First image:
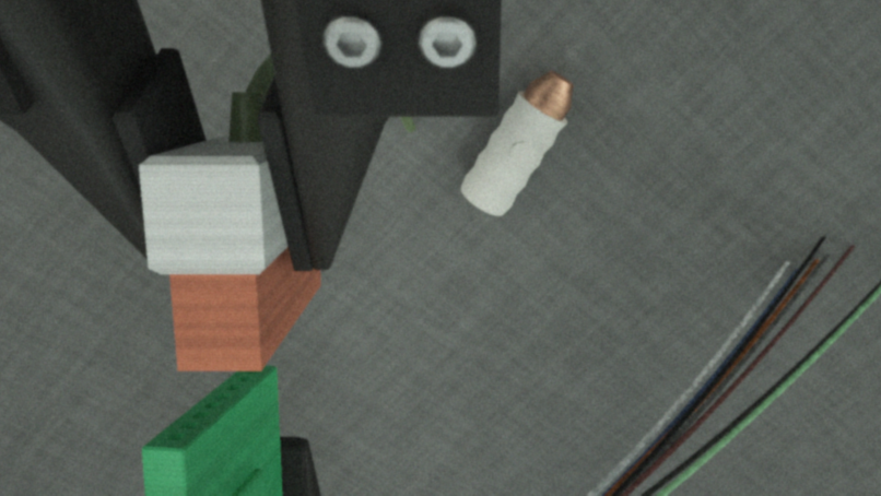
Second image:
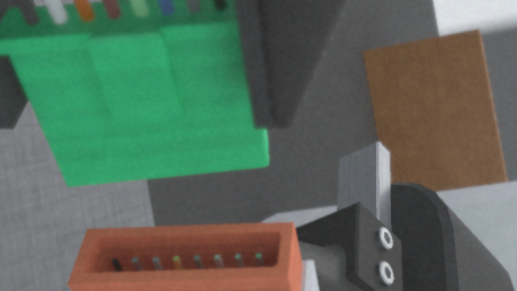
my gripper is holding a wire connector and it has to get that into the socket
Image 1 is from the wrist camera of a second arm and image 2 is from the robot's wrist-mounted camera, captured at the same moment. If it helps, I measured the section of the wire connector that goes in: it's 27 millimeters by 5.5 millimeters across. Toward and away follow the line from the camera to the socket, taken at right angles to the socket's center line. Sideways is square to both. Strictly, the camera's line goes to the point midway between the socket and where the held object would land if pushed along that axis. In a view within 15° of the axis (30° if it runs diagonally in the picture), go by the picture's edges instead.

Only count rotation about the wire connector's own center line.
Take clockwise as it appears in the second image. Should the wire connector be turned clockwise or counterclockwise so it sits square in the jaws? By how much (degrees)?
8° clockwise

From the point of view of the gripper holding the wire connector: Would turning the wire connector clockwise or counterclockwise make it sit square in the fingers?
Clockwise

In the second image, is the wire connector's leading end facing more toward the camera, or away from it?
Away

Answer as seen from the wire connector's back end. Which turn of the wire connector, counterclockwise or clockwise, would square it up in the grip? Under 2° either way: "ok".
Clockwise
